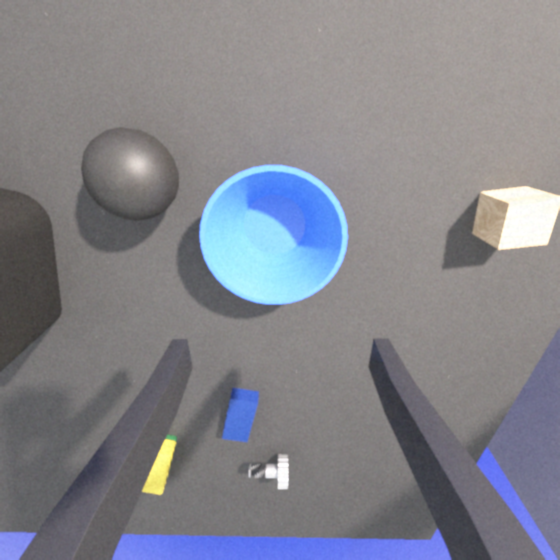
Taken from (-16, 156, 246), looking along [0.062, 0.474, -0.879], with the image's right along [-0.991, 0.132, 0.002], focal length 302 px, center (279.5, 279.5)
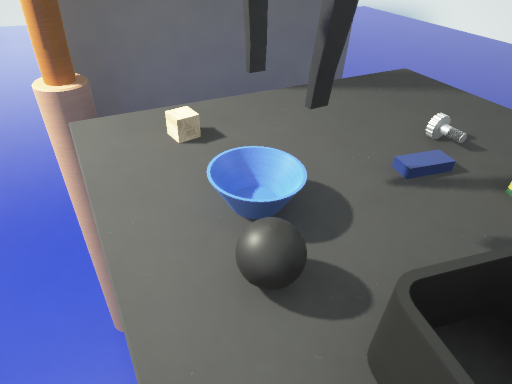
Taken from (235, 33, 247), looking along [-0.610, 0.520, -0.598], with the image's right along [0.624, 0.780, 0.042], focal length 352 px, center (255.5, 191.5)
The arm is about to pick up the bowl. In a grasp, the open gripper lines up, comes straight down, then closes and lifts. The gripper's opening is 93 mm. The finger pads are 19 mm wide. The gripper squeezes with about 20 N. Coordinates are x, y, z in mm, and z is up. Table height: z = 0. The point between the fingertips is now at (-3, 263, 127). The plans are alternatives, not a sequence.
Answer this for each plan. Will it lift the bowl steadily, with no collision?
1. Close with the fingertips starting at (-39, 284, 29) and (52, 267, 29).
No.
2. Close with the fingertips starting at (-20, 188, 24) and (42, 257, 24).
No.
